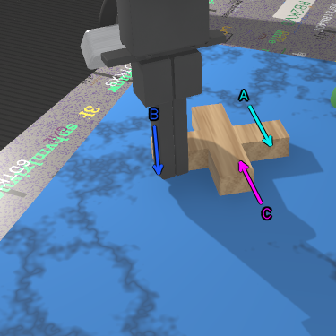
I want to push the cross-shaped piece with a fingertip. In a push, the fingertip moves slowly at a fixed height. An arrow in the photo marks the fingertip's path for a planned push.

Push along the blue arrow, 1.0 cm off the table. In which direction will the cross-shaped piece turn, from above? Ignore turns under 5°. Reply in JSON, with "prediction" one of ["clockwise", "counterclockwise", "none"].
{"prediction": "counterclockwise"}
